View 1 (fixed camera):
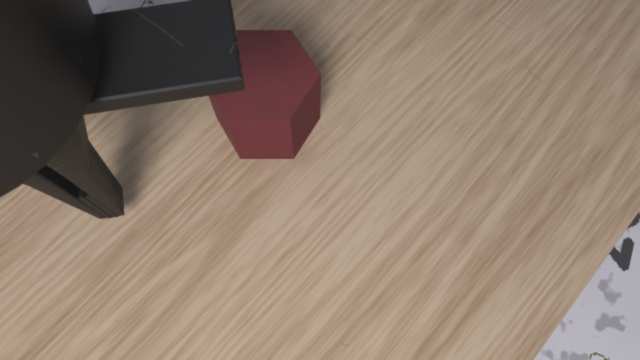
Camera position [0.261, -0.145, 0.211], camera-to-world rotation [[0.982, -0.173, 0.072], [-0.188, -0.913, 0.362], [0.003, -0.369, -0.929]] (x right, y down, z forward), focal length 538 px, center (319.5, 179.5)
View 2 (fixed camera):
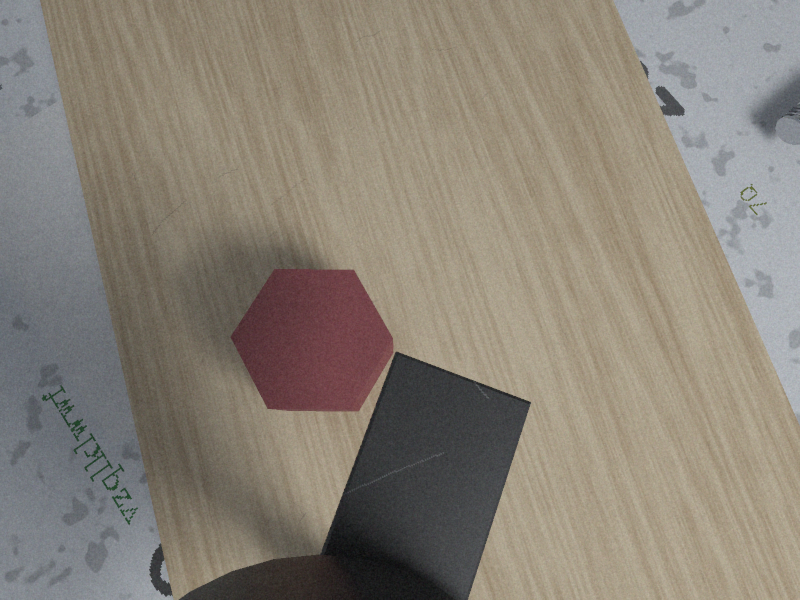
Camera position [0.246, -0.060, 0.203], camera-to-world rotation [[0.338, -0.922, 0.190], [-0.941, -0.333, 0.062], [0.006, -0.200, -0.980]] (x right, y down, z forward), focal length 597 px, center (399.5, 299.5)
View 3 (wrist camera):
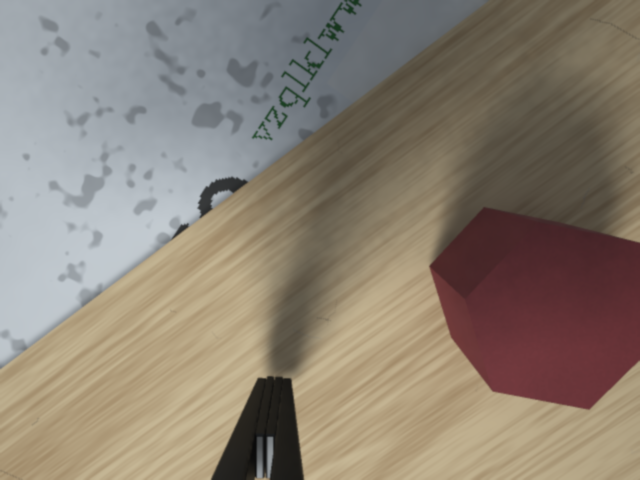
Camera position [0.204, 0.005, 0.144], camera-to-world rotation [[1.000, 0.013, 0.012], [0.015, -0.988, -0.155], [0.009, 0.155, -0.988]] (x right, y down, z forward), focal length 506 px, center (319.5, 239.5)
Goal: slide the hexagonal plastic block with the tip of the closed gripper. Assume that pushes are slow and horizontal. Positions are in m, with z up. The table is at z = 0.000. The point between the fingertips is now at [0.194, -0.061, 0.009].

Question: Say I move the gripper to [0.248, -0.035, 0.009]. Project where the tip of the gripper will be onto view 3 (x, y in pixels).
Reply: [472, 308]

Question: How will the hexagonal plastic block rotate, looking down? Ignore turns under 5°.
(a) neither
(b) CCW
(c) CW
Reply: a
